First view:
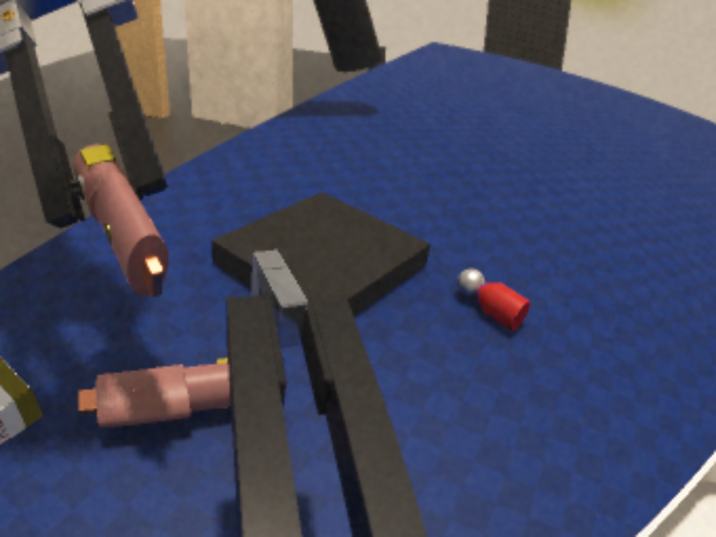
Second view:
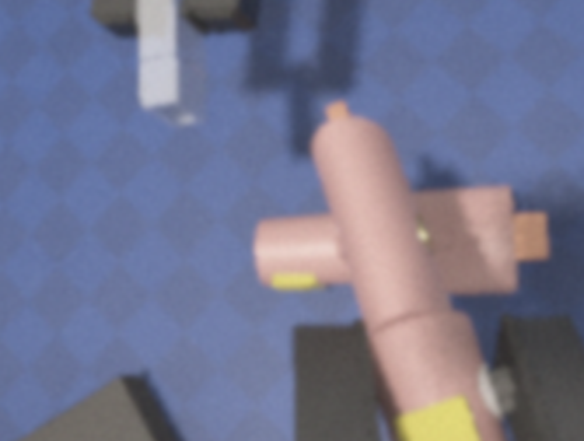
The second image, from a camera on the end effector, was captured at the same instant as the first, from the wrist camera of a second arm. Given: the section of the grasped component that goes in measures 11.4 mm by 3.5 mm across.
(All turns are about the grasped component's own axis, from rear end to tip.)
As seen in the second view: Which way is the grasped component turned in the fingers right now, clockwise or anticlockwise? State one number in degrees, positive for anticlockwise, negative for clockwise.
20
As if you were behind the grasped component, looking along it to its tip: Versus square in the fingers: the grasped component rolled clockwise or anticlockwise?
anticlockwise
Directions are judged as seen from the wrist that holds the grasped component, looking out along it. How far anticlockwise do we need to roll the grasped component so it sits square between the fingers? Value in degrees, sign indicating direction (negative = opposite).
-20
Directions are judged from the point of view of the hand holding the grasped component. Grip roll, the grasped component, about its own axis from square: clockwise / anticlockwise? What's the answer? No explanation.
anticlockwise
